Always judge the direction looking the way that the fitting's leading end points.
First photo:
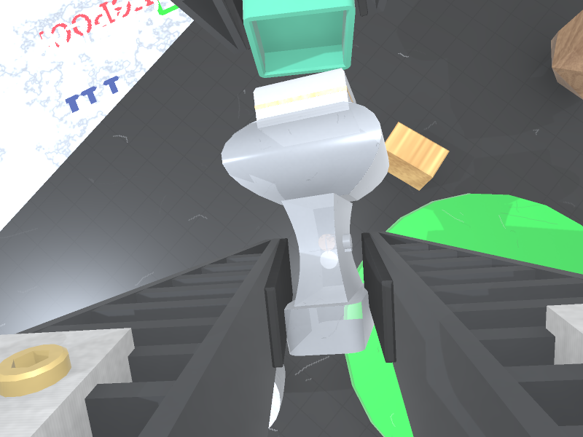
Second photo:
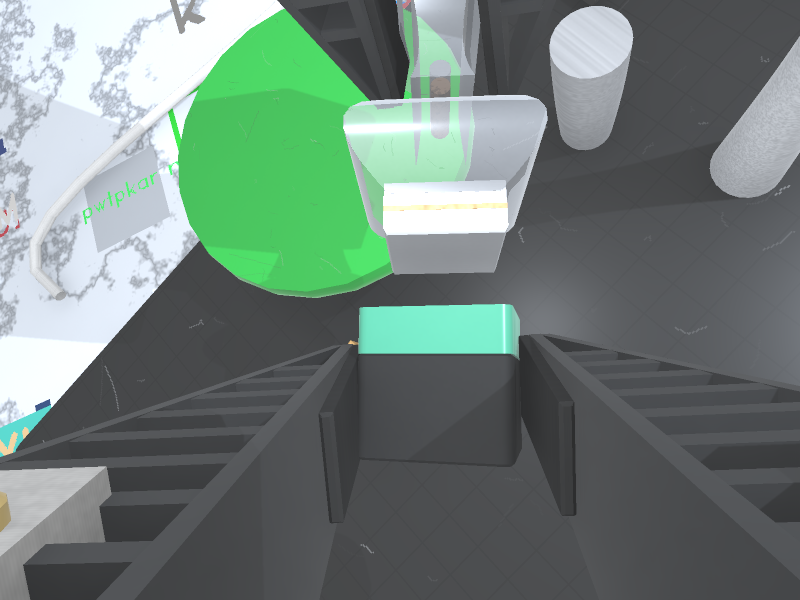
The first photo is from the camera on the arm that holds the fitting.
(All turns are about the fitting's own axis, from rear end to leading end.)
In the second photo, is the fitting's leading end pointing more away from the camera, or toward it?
toward

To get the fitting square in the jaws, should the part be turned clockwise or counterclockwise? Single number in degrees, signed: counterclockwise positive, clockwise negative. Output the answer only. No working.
-10.9

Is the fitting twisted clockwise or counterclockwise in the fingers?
counterclockwise
